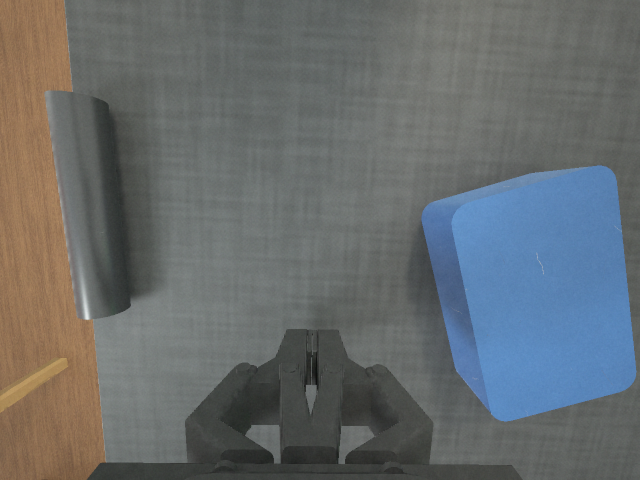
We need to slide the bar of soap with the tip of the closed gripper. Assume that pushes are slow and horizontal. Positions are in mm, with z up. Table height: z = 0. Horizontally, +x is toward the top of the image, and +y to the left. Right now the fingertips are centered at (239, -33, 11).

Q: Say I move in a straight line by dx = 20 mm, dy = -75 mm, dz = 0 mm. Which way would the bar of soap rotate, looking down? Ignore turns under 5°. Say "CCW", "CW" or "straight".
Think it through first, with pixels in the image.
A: The push goes from (312, 344) to (481, 300).
In the image, it goes mostly right.
The center of mass is at (521, 291). Projected to the push's height, it's at (517, 289).
The push's line passes through the center of mass.
Pushing right, through the center of mass, slides it with almost no turn.
Answer: straight
